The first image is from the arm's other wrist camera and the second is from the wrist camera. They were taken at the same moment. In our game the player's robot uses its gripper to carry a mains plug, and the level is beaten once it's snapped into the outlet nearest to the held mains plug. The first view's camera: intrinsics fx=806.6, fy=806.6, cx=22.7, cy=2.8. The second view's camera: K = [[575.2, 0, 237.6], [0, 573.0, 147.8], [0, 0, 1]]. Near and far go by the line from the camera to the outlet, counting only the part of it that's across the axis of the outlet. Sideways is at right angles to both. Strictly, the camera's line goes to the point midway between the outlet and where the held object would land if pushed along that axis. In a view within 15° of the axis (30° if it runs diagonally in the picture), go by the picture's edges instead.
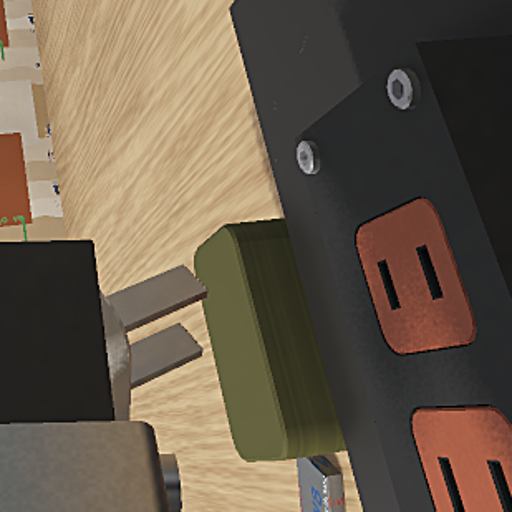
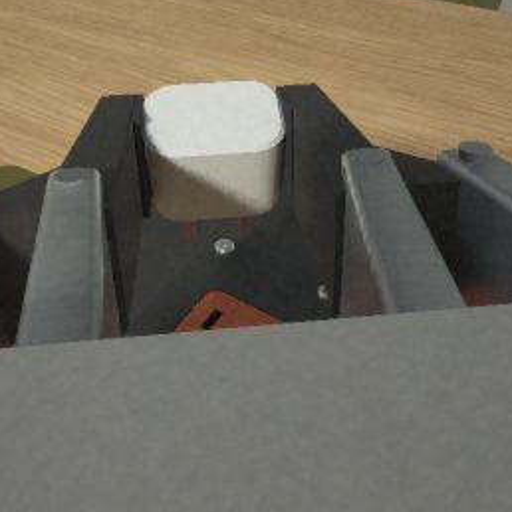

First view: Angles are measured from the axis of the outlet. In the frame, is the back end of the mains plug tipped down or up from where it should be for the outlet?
down

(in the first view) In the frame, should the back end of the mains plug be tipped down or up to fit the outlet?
up

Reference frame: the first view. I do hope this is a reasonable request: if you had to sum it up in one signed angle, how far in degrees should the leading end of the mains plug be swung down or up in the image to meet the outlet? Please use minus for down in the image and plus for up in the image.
-14°

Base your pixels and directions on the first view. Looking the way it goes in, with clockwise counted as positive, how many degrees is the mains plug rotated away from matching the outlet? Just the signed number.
-38

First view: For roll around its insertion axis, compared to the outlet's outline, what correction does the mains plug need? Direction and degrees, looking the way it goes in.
Clockwise 38°

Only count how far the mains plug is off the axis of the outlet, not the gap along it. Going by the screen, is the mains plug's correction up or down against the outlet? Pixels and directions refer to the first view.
The correction is up on the screen.

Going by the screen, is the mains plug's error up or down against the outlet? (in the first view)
The error is down on the screen.

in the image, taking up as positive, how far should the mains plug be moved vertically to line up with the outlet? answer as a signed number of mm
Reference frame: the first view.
+0.7 mm

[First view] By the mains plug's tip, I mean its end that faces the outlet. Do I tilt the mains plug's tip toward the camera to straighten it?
Yes.

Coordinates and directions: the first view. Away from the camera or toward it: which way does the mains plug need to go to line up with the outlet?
toward

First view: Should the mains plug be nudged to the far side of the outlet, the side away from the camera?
No
